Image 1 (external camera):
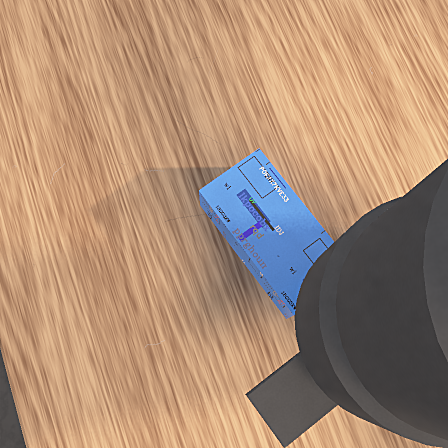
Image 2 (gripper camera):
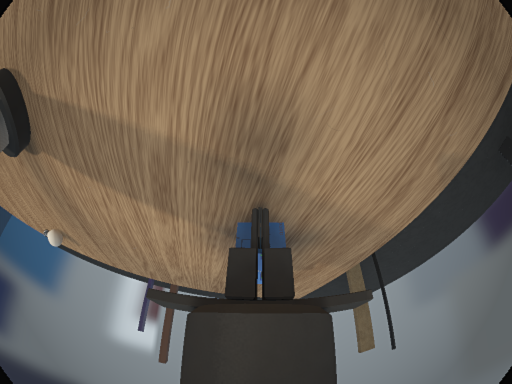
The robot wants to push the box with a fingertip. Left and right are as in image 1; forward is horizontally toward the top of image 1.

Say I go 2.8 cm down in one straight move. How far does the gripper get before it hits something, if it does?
About 1.0 cm
